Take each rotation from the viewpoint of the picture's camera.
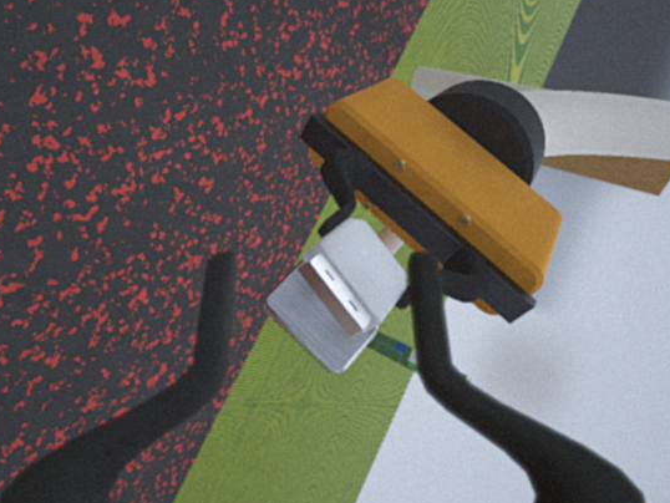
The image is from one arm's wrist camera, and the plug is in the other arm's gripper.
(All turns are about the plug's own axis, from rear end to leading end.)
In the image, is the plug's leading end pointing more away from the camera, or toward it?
Toward
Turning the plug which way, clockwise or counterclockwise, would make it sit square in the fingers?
Counterclockwise
